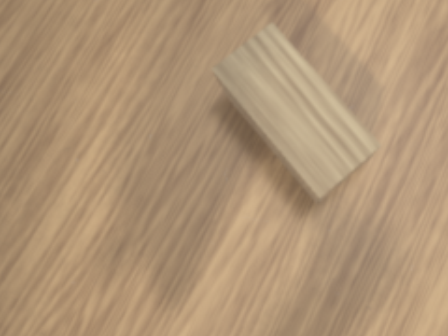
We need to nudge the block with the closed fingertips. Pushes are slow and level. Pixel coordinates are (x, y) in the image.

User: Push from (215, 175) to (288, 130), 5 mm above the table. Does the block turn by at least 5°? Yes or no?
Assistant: No
